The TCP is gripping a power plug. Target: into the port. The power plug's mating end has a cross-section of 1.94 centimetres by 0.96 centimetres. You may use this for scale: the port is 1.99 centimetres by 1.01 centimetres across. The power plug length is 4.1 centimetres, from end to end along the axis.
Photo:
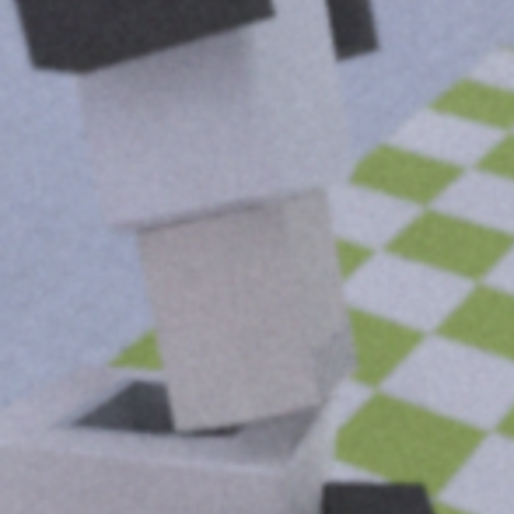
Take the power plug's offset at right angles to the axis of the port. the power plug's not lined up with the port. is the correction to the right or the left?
to the left

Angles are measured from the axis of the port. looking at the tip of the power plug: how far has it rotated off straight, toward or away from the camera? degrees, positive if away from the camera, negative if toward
-2°

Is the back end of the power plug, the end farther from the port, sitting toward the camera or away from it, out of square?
Away from it

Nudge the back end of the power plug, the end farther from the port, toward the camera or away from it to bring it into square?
Toward the camera

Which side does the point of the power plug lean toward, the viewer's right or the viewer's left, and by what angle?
The viewer's right, 15°

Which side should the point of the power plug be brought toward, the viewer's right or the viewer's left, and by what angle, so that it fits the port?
The viewer's left, 15°
